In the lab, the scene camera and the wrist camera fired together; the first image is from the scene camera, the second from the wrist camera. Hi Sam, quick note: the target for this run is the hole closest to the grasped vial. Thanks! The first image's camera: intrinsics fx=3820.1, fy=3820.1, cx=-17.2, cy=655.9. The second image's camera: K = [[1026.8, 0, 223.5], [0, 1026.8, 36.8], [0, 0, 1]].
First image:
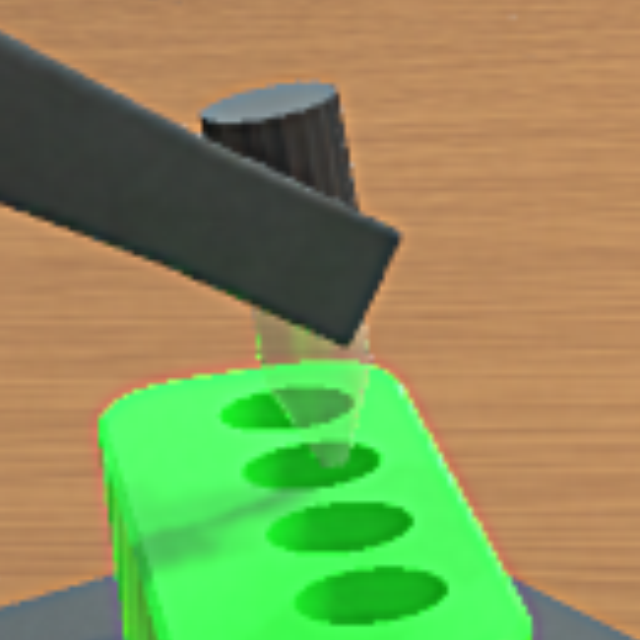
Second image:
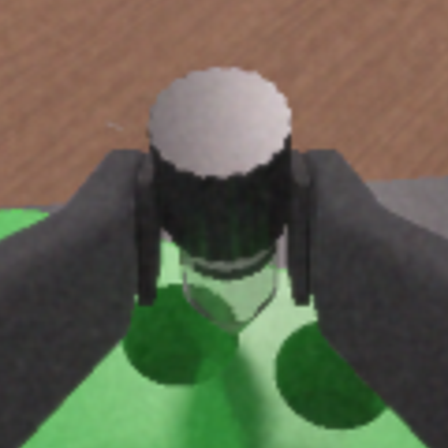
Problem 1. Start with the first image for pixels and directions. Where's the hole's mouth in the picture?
(312, 465)
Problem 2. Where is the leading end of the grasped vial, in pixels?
(334, 462)
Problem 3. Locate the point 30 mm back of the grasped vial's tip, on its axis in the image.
(285, 194)
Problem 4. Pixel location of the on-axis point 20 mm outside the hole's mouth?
(293, 290)
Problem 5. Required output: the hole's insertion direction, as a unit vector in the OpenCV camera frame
[0.13, 0.92, 0.37]
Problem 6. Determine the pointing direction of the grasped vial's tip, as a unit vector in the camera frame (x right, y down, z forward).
[0.20, 0.92, 0.34]
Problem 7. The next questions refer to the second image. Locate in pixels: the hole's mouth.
(180, 332)
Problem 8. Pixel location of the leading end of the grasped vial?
(233, 324)
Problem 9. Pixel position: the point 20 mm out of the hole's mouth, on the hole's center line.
(175, 236)
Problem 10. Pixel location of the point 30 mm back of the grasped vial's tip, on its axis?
(223, 180)
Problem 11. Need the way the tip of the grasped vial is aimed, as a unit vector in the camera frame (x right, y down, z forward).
[0.04, 0.71, 0.70]
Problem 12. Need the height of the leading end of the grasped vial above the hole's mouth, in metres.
0.0024 m
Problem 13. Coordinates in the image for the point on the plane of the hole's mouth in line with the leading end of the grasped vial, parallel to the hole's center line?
(233, 334)
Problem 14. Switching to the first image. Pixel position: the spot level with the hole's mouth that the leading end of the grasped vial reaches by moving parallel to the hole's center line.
(336, 482)
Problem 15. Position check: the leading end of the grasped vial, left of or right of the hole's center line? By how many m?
Right, 0.0024 m
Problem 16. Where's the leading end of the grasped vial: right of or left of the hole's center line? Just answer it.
Right
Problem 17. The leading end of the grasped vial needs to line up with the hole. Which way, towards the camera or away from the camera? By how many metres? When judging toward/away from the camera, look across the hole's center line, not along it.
Away, 0.0065 m
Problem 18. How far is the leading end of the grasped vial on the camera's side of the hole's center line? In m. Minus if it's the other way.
0.0065
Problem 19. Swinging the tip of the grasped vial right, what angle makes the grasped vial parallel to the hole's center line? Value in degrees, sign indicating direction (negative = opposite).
-4.1
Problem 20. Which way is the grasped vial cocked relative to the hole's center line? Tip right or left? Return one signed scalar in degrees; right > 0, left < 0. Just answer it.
4.1
